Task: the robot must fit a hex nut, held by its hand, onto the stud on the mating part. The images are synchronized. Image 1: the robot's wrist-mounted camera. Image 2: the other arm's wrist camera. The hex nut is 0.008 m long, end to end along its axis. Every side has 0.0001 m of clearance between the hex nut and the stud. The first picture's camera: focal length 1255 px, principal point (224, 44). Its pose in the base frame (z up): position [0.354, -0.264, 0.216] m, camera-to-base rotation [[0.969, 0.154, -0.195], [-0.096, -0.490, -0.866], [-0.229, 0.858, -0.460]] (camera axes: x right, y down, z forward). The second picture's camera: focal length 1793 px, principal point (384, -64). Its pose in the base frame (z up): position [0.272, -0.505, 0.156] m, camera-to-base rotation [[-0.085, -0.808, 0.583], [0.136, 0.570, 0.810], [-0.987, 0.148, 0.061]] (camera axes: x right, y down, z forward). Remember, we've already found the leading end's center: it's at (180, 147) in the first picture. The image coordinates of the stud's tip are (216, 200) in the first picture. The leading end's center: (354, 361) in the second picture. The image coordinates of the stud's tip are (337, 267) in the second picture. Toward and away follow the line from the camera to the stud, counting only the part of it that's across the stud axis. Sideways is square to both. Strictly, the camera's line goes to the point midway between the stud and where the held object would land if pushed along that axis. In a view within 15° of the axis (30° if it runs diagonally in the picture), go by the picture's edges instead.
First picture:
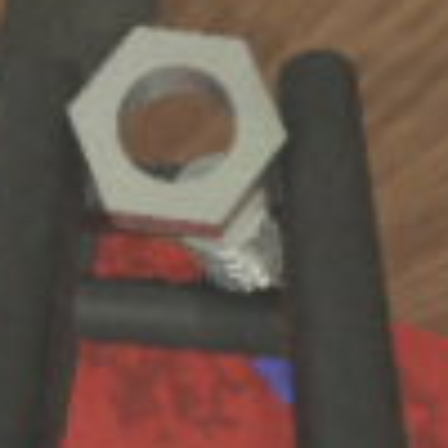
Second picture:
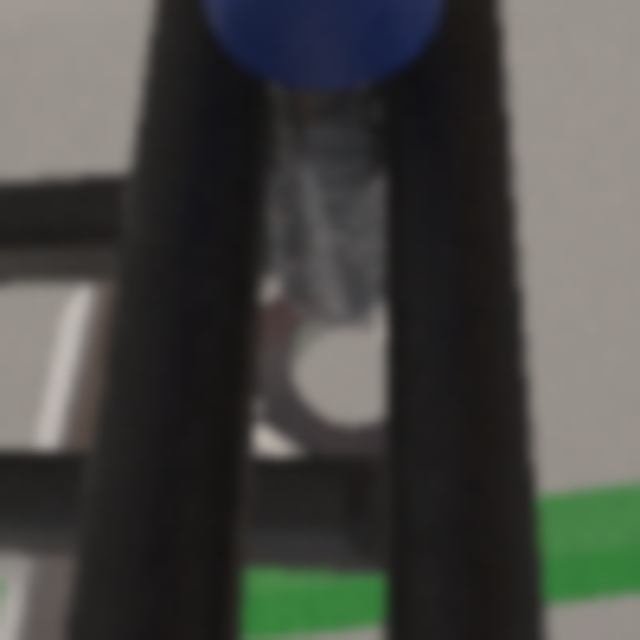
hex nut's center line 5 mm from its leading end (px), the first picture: (178, 133)
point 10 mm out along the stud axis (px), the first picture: (202, 173)
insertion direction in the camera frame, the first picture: [0.13, 0.37, 0.92]
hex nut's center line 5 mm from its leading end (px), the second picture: (352, 376)
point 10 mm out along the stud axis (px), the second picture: (340, 321)
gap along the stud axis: 14.3 mm
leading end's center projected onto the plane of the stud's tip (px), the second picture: (351, 287)
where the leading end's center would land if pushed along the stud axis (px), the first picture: (202, 188)
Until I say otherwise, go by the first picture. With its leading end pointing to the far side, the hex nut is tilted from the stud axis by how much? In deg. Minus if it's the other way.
6
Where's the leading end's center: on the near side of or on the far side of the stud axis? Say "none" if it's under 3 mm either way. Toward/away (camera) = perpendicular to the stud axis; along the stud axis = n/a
none
